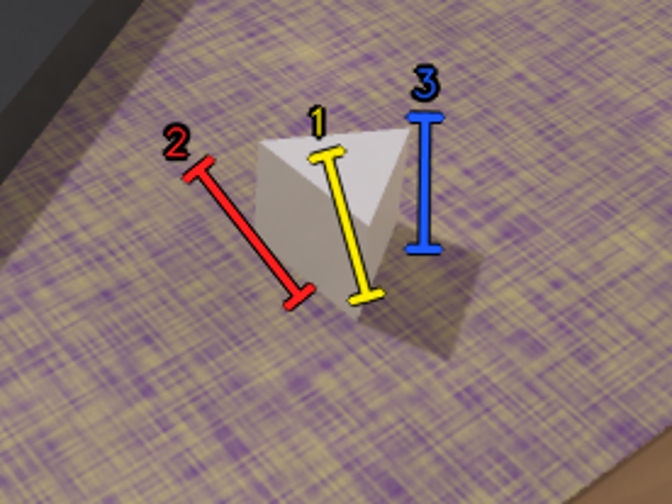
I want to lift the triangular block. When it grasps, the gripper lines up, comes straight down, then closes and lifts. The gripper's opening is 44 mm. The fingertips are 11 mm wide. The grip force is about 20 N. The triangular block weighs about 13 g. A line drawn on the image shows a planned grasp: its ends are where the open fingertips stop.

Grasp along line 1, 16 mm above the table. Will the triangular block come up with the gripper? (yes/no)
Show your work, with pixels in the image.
Open fingertips: (326, 154) and (366, 296)
Way in: clear.
The fingers overlap it by 13 mm from their tips.
Width at the pads: 28 mm
Once gripped, the pads press on it head-on.
Weight: about 13 g
Center of mass: (340, 212), 5 mm horizontally from the middle of where it's gripped
The pads can hold that.
Answer: yes
